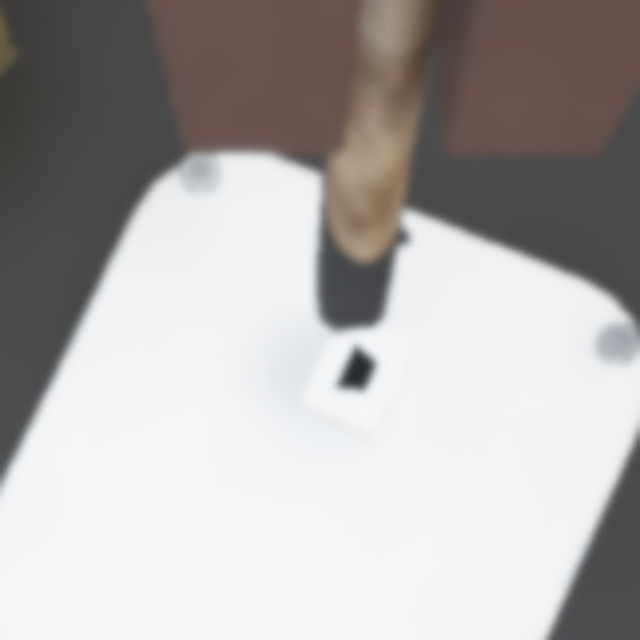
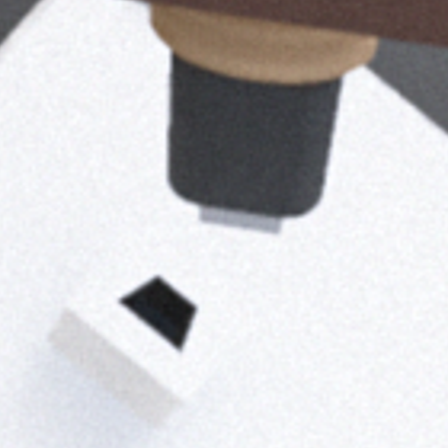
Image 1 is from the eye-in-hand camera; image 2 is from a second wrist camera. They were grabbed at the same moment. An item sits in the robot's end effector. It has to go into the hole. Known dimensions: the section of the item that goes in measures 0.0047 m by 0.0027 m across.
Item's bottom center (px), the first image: [346, 315]
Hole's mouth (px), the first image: [358, 371]
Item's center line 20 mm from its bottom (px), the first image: [365, 178]
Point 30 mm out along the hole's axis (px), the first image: [340, 283]
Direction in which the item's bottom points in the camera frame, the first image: [0.00, 0.37, 0.93]
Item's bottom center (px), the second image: [243, 209]
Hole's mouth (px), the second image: [163, 308]
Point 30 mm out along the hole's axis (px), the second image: [289, 150]
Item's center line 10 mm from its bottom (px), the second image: [252, 115]
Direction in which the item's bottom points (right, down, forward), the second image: [0.00, 0.37, 0.93]
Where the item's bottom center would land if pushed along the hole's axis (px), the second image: [163, 309]
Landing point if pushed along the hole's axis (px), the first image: [357, 371]
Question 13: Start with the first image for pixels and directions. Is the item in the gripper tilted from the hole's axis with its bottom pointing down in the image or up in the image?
Down
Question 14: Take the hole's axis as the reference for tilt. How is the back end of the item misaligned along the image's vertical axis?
Tilted up
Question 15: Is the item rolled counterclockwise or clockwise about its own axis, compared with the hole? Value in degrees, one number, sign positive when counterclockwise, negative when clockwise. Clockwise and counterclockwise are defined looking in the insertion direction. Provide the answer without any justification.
26
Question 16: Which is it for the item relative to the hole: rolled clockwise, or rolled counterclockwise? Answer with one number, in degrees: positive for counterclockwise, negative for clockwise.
26
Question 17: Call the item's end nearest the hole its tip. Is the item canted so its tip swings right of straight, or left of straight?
Left
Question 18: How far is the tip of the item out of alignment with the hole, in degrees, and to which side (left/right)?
7 degrees, left
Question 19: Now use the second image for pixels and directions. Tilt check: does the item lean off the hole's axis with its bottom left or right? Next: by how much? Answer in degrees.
11° right
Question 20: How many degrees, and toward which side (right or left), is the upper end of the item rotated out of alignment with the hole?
11° to the left
